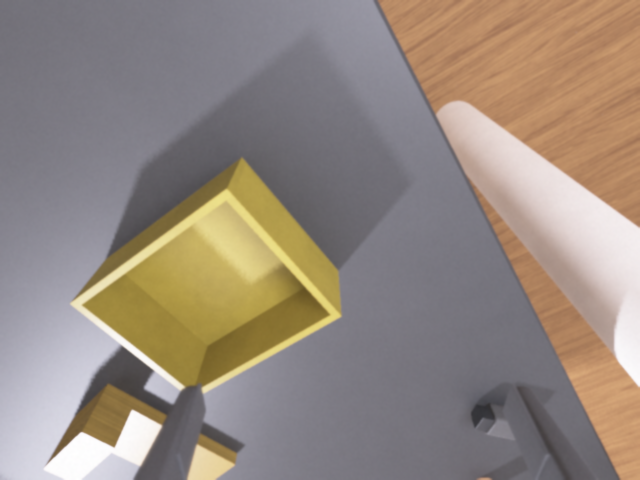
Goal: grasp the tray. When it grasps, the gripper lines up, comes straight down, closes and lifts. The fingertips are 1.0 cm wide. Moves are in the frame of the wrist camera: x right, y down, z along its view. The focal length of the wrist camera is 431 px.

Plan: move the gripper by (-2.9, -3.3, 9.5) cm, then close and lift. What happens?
The fingers miss it, and close on air.

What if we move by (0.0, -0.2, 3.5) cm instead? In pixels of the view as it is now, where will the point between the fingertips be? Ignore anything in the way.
(347, 355)

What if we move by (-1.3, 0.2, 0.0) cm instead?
(306, 402)

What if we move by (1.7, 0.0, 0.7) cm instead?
(413, 387)

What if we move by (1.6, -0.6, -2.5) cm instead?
(444, 413)

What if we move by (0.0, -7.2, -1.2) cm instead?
(359, 110)

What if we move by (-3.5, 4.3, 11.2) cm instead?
(270, 400)

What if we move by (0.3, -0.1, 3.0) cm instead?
(356, 360)
